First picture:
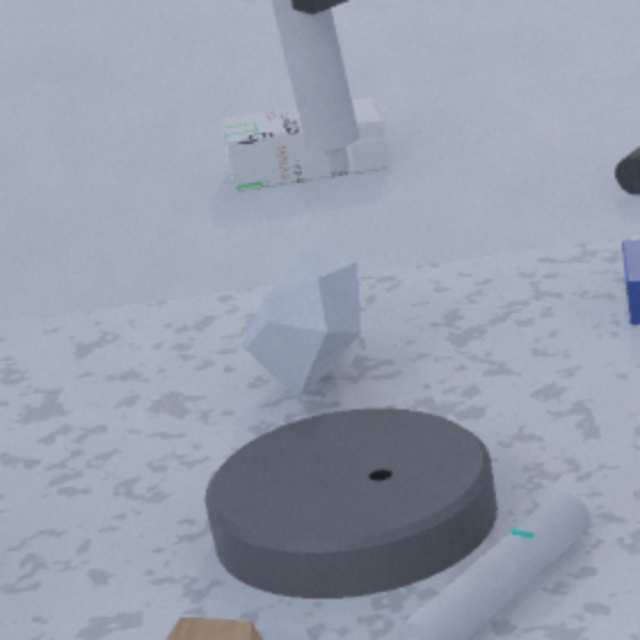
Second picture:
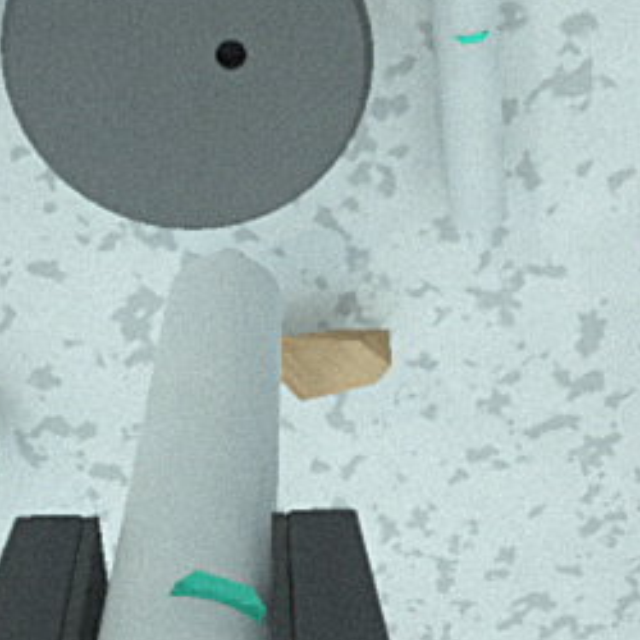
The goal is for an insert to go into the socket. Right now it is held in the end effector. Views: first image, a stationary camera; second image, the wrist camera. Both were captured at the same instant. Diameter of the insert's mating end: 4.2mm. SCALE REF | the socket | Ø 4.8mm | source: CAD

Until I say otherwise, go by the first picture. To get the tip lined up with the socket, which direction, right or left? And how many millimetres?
Left, 2.1 mm
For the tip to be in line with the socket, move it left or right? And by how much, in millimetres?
Left, 2.1 mm
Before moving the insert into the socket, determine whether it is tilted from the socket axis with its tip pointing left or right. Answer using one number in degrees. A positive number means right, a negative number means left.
3
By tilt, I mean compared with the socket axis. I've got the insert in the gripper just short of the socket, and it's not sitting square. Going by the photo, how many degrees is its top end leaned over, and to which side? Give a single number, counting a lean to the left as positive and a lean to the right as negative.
3°
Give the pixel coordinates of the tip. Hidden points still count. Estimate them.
(339, 169)
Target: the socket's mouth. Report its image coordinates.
(380, 474)
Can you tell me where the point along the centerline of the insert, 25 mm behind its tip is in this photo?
(310, 45)
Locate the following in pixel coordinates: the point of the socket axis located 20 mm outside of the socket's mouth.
(366, 391)
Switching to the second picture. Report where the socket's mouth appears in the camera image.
(231, 54)
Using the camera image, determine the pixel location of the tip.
(229, 265)
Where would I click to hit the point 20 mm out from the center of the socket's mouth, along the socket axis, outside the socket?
(229, 100)
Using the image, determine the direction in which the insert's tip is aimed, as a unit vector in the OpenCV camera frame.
[0.04, -0.51, 0.86]
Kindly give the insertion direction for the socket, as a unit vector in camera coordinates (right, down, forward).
[-0.01, -0.48, 0.88]
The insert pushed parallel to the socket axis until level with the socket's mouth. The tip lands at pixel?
(235, 42)
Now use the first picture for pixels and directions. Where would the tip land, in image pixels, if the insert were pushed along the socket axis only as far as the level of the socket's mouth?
(390, 471)
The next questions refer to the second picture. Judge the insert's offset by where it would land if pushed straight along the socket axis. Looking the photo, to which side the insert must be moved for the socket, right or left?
Left
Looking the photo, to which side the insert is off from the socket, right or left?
Right
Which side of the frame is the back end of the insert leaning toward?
Left
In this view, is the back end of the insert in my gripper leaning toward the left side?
Yes
